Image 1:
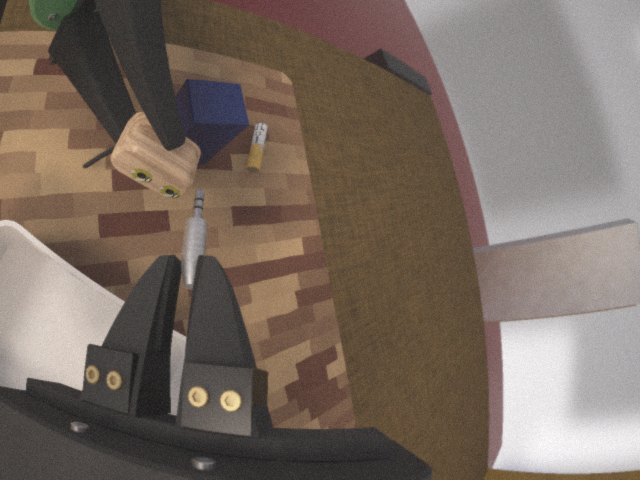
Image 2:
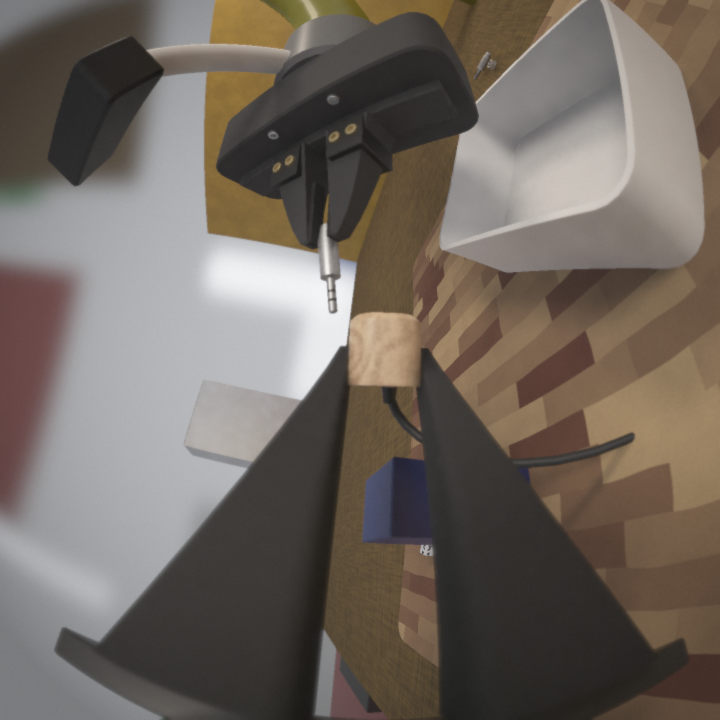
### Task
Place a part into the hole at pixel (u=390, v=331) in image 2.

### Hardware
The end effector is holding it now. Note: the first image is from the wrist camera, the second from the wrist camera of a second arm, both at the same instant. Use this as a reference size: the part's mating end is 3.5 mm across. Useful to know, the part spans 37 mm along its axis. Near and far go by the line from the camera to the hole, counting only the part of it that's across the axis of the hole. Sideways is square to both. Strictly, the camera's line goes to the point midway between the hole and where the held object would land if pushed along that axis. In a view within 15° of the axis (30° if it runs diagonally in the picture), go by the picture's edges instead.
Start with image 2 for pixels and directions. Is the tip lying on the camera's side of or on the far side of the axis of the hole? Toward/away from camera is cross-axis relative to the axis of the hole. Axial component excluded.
far side

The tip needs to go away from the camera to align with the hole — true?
no

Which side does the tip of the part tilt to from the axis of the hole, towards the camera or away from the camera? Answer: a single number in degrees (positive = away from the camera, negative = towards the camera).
-2.2

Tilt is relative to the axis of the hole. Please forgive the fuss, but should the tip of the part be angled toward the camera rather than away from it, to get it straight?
No

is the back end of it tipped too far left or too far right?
left

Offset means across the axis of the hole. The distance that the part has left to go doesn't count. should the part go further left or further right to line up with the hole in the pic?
further right
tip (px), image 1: (200, 191)
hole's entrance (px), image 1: (169, 191)
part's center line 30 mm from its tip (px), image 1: (192, 266)
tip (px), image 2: (333, 313)
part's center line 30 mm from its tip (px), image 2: (327, 240)
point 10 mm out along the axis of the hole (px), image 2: (391, 304)
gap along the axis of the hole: 6.9 mm
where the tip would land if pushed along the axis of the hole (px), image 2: (332, 331)
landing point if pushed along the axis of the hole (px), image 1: (203, 176)
